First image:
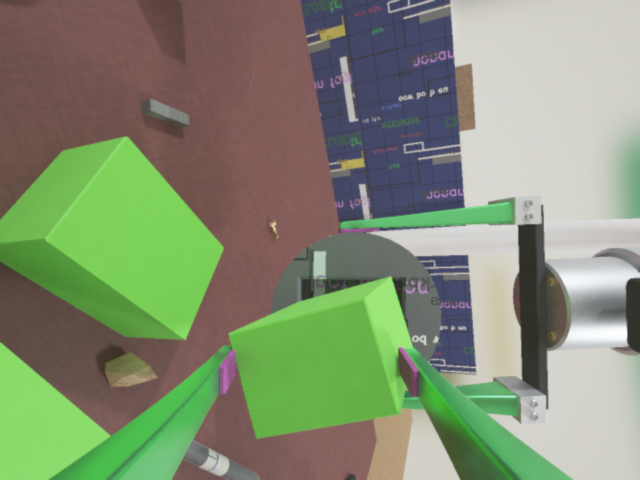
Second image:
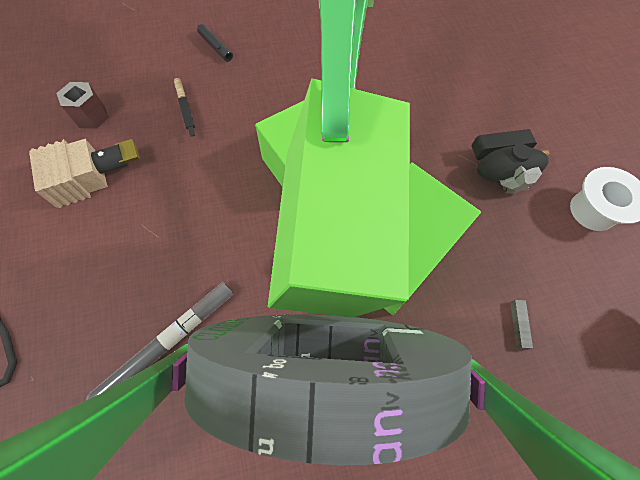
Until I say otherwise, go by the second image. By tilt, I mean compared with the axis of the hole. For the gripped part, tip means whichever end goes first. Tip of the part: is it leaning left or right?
Left.
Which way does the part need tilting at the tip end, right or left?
Right
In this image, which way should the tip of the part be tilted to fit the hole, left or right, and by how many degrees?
Right, 2 degrees
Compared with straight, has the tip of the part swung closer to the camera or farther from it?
closer
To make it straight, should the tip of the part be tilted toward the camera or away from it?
The tip should be tilted 17° away from the camera.
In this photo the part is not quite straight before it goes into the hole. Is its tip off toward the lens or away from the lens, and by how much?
Toward the lens, 17°
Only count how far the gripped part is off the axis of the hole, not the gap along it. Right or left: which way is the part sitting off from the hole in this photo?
left
